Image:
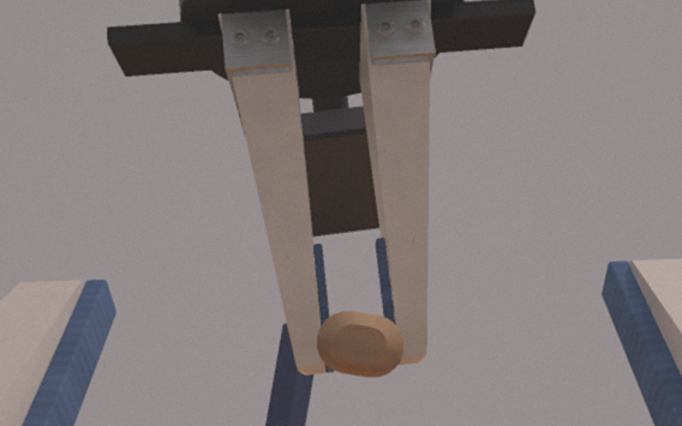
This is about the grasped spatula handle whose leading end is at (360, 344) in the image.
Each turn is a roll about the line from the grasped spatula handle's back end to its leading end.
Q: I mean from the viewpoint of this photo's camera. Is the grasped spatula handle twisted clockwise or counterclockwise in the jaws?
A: clockwise

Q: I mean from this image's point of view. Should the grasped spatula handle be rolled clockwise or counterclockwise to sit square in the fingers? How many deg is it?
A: counterclockwise, 15.2°
